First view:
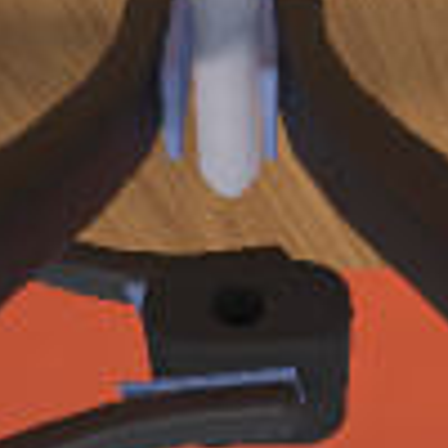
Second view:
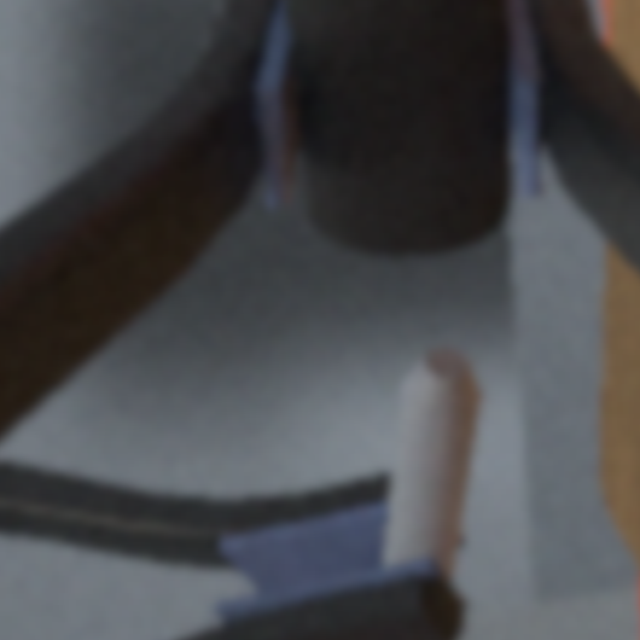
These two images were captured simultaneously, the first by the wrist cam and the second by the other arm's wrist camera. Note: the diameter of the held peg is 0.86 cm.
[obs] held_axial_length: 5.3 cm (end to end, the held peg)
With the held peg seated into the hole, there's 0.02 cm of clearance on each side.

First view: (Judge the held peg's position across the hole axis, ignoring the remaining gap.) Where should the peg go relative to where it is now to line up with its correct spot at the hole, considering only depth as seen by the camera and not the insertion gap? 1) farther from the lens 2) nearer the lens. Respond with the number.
2

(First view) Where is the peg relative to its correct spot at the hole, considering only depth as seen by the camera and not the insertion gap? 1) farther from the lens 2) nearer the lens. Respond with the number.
1

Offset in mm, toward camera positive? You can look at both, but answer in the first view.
-3 mm

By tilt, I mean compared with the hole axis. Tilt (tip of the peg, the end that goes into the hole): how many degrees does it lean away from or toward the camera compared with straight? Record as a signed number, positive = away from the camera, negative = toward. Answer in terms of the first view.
8°

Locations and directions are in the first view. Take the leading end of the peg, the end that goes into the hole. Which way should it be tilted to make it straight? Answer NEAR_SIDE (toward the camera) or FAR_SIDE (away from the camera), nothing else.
NEAR_SIDE
